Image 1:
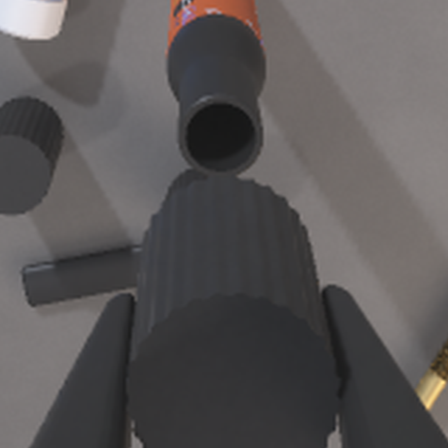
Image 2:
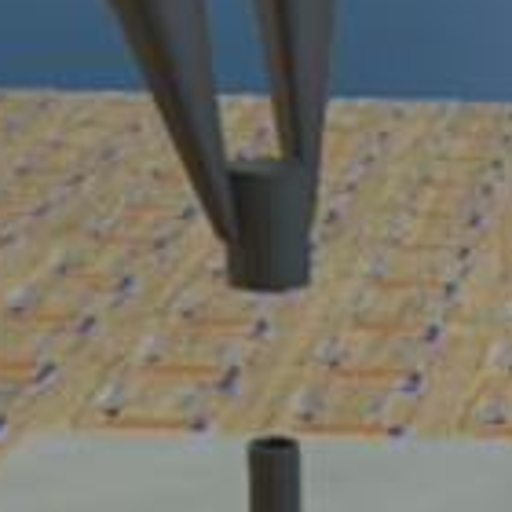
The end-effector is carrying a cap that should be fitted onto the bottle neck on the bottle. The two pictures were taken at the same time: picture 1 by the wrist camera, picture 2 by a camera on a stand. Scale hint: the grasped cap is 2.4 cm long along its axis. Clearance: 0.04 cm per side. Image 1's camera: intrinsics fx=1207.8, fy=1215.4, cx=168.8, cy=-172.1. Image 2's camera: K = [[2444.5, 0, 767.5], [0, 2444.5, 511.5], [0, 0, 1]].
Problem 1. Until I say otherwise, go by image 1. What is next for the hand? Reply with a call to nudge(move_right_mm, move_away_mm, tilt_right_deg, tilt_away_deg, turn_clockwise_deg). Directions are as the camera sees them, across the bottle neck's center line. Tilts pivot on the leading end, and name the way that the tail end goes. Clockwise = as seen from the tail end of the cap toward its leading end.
nudge(0.2, 0.2, 0, 0, 0)
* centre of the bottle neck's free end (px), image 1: (220, 137)
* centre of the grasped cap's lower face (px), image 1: (226, 258)
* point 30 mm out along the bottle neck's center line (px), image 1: (227, 240)
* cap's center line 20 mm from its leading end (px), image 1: (231, 366)
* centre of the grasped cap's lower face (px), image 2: (269, 282)
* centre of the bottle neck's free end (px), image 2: (273, 443)
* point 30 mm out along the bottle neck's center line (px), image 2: (268, 304)
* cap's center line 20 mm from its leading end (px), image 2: (266, 186)
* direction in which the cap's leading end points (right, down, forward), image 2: [-0.04, 0.94, 0.33]
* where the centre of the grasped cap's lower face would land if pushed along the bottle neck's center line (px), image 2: (274, 443)
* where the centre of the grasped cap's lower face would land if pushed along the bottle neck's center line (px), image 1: (219, 135)
